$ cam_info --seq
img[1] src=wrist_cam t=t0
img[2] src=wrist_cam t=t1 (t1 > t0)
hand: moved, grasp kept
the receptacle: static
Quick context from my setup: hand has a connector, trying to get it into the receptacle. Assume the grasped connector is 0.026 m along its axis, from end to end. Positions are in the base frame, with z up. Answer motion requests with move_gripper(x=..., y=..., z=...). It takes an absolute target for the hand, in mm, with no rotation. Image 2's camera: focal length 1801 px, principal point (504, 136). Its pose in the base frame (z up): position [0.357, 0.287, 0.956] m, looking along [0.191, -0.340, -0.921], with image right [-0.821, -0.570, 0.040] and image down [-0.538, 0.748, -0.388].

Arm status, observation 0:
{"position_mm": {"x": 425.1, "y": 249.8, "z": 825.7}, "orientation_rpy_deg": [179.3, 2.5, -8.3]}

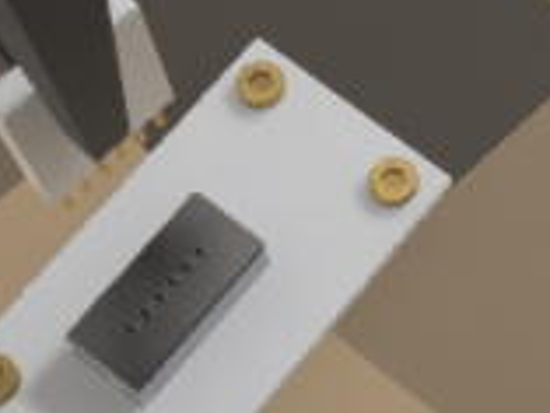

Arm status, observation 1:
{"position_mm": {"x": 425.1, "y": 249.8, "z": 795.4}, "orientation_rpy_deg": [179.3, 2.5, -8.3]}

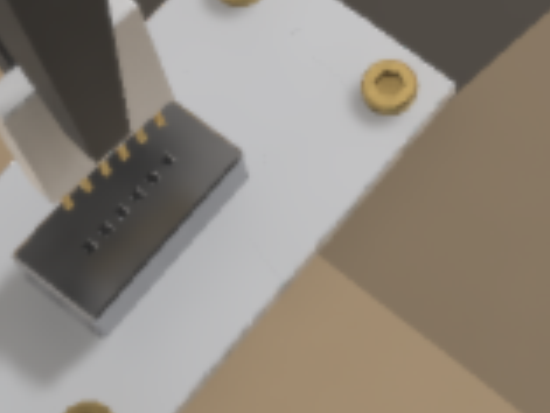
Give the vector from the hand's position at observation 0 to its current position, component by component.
{"x": 0.0, "y": 0.0, "z": -30.3}
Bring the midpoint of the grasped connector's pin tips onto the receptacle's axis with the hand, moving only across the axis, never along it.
move_gripper(x=424.6, y=250.4, z=795.4)
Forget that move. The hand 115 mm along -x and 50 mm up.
move_gripper(x=310.1, y=249.8, z=845.4)
